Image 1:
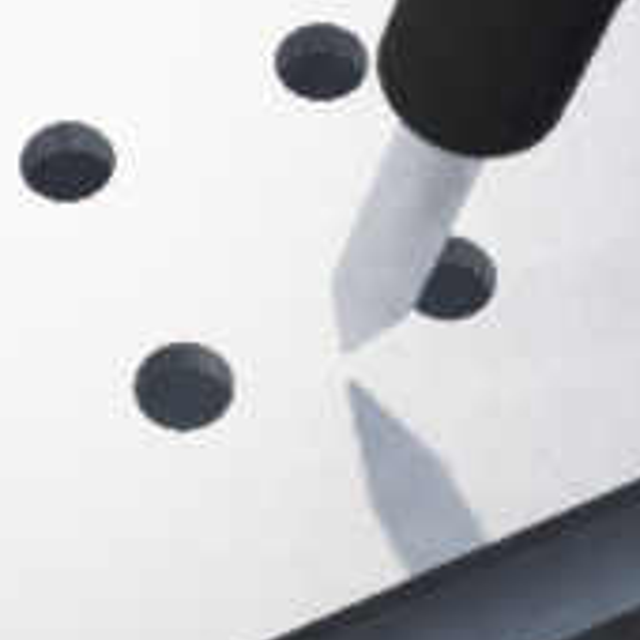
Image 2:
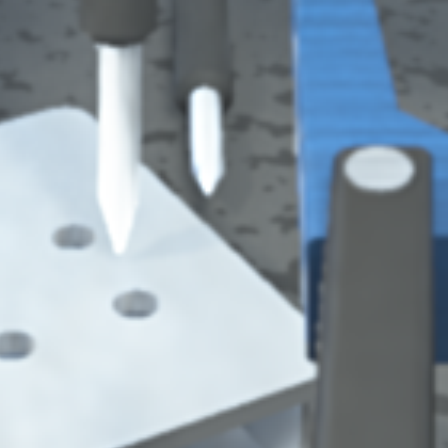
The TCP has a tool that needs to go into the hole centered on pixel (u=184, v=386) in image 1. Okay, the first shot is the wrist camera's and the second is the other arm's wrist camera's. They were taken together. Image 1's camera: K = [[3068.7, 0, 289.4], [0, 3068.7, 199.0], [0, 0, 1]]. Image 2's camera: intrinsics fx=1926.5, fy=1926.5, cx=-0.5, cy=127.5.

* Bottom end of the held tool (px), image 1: [345, 349]
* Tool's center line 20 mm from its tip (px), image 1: [421, 185]
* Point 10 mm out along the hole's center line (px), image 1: [179, 304]
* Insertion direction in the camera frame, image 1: [0.00, 0.53, 0.85]
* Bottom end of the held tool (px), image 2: [119, 251]
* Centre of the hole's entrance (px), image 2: [135, 304]
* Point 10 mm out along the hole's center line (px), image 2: [134, 240]
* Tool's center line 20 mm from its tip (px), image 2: [118, 111]
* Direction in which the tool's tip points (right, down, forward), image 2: [0.03, 0.94, 0.34]
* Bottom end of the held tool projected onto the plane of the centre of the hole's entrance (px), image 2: [119, 261]
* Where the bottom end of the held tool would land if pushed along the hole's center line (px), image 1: [345, 363]

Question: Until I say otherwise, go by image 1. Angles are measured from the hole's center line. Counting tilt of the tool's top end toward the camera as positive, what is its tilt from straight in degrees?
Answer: 1.8°

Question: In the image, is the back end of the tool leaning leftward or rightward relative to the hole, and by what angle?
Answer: Rightward, 11.0°

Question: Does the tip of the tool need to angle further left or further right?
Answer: Further right

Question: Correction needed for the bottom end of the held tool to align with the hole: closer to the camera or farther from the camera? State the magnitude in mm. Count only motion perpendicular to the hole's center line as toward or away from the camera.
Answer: 1.5 mm closer

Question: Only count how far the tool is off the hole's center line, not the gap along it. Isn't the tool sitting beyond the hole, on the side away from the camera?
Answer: Yes
